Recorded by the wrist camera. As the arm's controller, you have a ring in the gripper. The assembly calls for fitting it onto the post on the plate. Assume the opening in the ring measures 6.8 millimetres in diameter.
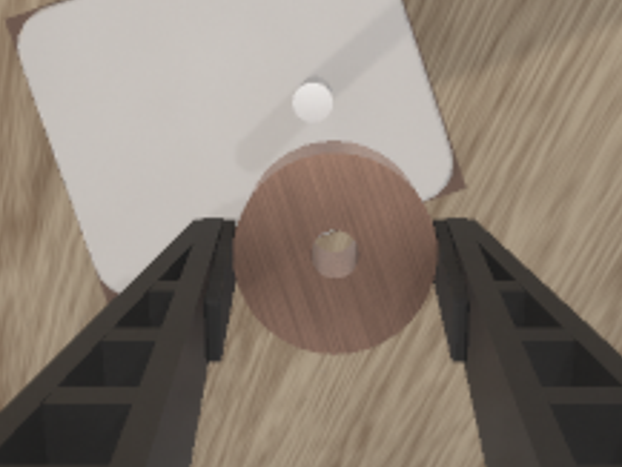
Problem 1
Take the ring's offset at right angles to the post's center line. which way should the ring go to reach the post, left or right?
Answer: left

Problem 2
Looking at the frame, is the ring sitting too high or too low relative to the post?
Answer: Too low

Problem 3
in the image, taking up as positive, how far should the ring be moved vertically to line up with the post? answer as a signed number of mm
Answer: +20 mm
